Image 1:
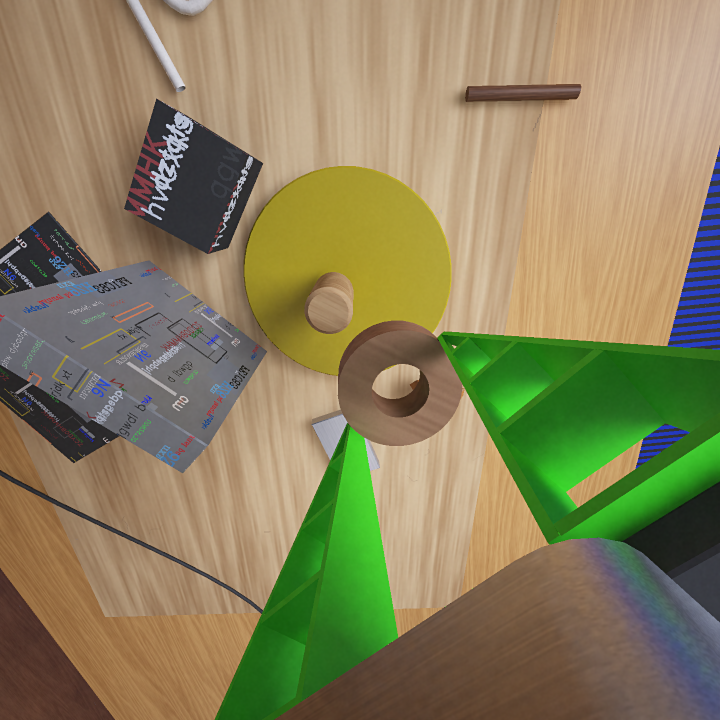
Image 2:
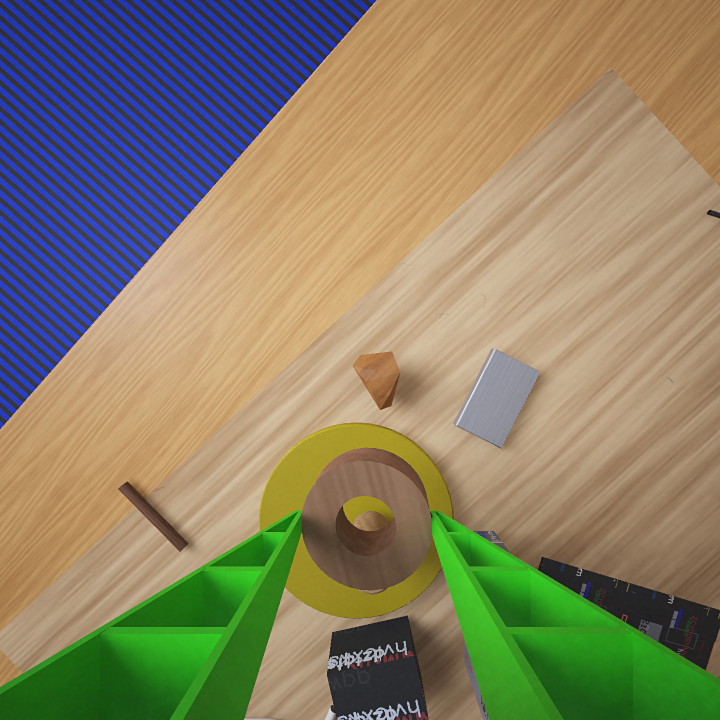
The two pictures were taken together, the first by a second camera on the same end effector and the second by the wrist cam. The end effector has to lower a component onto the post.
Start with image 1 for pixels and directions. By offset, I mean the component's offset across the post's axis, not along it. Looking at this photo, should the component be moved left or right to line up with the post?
It should be moved left.
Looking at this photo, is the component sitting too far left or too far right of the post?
It's sitting too far right.
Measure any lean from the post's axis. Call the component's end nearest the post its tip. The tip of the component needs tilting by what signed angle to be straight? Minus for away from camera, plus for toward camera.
+4.7°
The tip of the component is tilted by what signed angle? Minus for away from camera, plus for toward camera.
-4.7°
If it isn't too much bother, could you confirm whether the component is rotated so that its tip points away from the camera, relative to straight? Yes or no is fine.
Yes
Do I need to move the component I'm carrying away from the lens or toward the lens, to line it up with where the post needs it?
I need to move it toward the lens.
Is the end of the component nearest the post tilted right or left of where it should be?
left
